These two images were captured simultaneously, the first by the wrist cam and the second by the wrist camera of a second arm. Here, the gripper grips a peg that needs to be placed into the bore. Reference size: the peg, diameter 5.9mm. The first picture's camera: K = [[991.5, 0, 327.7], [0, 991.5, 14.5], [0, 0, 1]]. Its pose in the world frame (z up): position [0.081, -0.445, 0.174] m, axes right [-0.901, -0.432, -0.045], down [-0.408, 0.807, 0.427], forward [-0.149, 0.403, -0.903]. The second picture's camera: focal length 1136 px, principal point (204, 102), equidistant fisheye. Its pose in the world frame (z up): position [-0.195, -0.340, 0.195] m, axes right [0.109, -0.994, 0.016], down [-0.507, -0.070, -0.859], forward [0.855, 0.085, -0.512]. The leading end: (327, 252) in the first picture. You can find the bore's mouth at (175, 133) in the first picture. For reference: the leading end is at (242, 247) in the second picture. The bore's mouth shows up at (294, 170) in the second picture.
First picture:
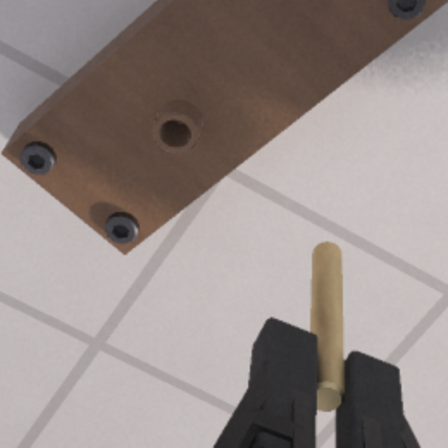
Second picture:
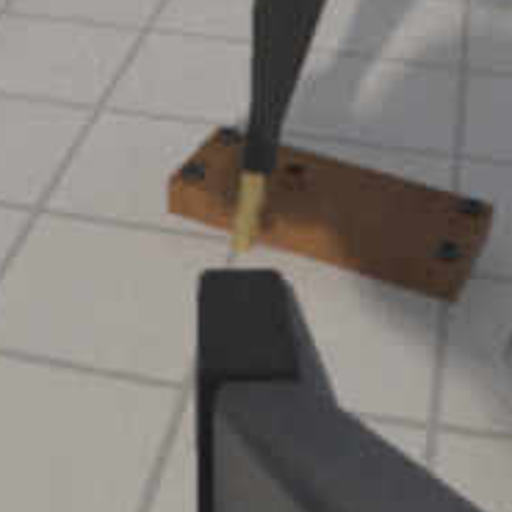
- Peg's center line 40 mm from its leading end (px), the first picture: (326, 393)
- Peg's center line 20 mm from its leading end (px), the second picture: (253, 183)
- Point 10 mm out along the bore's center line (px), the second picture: (296, 140)
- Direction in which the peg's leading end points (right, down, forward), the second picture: [-0.12, 0.85, 0.52]
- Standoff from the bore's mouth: 0.4 mm
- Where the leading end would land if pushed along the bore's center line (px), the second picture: (242, 248)
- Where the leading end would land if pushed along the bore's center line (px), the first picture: (327, 251)
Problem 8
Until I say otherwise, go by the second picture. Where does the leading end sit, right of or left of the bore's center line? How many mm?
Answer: Left, 12.6 mm
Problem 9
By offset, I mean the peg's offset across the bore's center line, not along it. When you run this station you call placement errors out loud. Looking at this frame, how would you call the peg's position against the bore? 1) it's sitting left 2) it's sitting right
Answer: 1
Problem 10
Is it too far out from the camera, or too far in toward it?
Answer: Too far in toward the camera, 37.0 mm.
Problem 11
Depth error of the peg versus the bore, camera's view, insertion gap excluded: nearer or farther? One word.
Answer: nearer
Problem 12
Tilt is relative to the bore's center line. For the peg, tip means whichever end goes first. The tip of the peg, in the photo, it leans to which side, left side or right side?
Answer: left
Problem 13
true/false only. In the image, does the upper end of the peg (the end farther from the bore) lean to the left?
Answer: false
